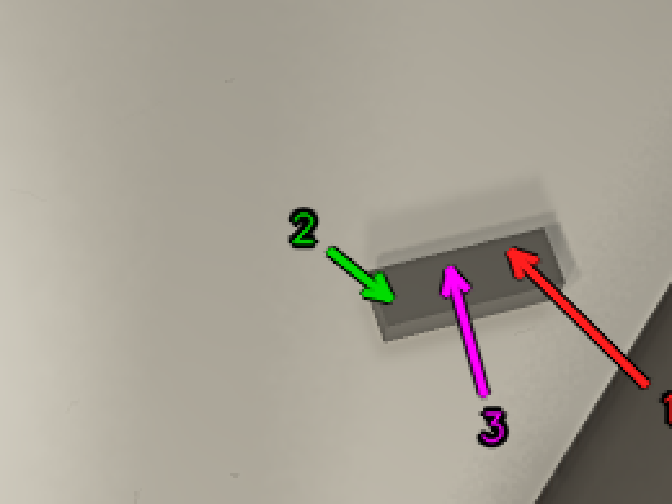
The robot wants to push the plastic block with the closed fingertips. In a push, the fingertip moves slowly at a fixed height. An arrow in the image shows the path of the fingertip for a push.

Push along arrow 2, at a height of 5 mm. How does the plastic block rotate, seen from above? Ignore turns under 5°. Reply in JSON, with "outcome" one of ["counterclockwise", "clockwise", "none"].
{"outcome": "counterclockwise"}
